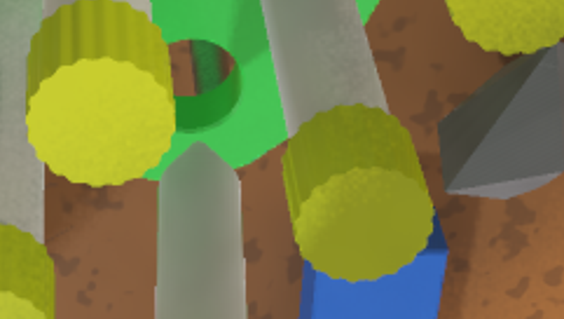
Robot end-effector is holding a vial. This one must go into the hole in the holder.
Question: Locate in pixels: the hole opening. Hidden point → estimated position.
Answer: x=191, y=86
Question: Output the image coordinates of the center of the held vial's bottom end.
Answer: x=198, y=149
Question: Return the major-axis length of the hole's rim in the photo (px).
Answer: 103
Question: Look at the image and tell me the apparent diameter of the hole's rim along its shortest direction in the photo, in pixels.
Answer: 89
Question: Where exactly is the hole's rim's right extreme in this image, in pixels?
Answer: x=242, y=80
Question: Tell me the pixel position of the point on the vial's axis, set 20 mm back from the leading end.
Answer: x=200, y=252
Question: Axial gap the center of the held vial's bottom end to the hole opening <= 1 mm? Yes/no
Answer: no
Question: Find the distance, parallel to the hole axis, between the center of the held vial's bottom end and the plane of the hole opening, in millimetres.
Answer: 7.5 mm
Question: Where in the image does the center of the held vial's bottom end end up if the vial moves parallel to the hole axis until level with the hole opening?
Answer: x=194, y=115
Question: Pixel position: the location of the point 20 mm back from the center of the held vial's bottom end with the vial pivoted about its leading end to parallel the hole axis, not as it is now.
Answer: x=211, y=253
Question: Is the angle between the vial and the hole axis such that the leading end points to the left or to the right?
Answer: right
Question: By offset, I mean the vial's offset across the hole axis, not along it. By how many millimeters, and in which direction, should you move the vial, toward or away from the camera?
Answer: 3.9 mm toward the camera
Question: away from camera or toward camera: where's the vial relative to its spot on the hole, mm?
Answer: away from camera, 3.9 mm
